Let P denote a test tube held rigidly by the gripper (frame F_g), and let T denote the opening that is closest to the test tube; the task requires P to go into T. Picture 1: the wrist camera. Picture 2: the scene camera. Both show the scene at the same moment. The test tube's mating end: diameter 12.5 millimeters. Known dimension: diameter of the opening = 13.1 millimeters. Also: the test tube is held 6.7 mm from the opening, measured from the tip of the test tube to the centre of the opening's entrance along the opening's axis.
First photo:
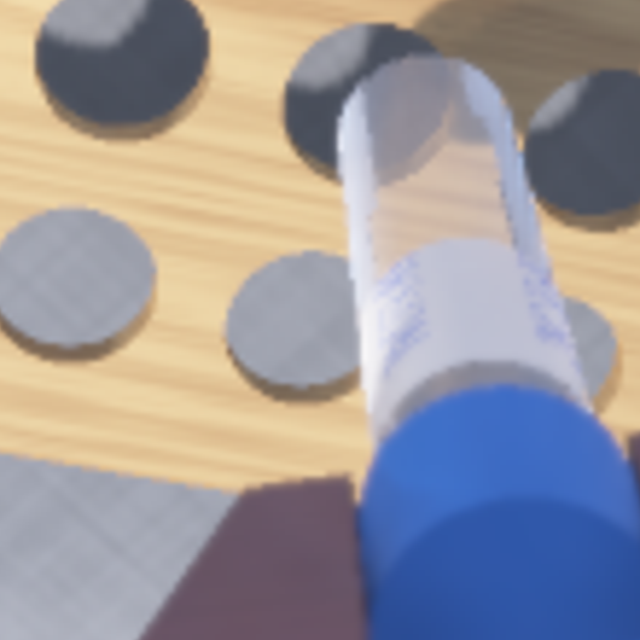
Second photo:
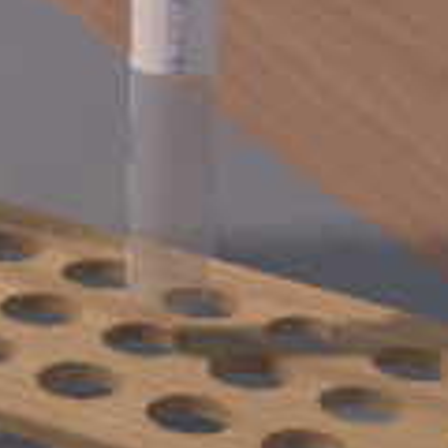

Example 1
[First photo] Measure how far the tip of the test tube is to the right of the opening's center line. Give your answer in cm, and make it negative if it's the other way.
0.3
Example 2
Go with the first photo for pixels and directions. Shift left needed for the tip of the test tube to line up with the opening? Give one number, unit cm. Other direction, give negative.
0.3
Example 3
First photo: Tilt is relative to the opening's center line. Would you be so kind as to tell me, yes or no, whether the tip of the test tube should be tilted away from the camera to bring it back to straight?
No
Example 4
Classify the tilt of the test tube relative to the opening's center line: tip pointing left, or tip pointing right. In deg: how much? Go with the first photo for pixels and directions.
3° right
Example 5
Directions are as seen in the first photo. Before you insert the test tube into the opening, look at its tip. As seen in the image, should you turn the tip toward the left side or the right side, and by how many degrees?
The left side, 3 degrees
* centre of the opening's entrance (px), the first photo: (369, 106)
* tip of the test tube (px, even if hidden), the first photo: (424, 134)
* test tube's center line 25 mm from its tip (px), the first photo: (449, 262)
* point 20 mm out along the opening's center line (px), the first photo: (403, 215)
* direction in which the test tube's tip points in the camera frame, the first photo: [0.00, -0.44, 0.90]
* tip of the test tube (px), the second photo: (167, 302)
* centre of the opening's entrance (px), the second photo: (143, 339)
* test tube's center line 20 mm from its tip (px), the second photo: (171, 175)
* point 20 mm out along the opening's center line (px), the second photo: (153, 218)
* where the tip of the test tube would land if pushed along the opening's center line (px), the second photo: (164, 342)
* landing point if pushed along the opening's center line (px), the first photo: (412, 99)
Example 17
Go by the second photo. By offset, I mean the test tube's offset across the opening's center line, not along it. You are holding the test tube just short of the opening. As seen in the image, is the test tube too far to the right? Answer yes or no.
Yes
